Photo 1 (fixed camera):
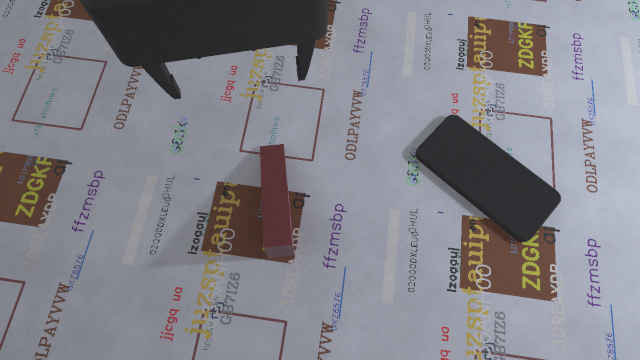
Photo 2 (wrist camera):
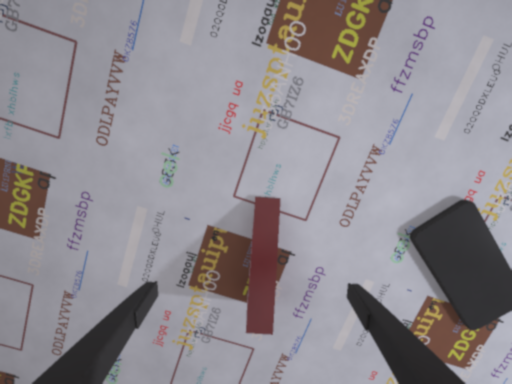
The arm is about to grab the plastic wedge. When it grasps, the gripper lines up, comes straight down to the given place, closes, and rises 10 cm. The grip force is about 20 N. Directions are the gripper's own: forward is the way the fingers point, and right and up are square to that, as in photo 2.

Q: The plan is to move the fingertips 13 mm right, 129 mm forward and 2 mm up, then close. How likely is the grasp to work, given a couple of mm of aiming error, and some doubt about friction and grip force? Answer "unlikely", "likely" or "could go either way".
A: unlikely

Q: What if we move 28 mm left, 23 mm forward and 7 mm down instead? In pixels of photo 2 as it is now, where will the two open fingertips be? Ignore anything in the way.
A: (125, 275) and (283, 276)

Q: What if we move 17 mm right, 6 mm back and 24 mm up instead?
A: (189, 246) and (395, 248)

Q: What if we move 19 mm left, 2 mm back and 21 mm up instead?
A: (111, 247) and (311, 249)

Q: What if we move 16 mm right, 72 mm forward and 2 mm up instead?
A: (214, 229) and (334, 231)

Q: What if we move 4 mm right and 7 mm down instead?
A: (166, 301) and (353, 302)

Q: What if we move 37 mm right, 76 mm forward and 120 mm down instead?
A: (242, 361) and (345, 361)

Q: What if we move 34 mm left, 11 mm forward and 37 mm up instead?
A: (92, 206) and (277, 208)
